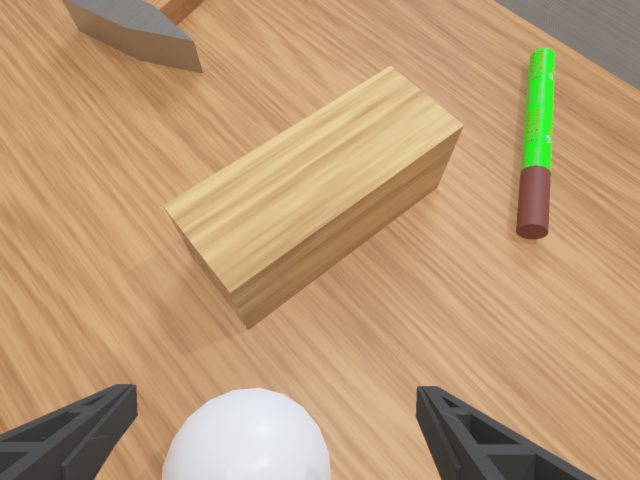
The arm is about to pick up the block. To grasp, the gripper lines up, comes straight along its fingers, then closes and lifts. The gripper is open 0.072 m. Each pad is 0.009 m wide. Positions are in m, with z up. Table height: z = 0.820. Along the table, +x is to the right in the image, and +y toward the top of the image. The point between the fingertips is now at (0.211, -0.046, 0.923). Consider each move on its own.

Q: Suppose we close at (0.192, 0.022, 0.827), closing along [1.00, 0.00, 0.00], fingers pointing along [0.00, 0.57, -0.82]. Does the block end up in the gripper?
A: No.

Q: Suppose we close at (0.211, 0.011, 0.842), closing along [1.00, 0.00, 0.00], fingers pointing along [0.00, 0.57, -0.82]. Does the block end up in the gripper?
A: No.

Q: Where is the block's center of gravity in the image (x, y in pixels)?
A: (320, 195)

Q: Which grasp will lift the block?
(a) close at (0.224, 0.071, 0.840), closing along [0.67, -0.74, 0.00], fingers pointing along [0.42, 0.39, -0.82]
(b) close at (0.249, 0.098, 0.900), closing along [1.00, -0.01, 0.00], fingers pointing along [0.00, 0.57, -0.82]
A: (a)

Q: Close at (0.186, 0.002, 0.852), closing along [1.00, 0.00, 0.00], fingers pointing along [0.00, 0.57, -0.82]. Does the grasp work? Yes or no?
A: No

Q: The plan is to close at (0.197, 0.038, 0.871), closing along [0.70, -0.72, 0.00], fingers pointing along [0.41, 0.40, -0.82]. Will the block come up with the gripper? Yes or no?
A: Yes
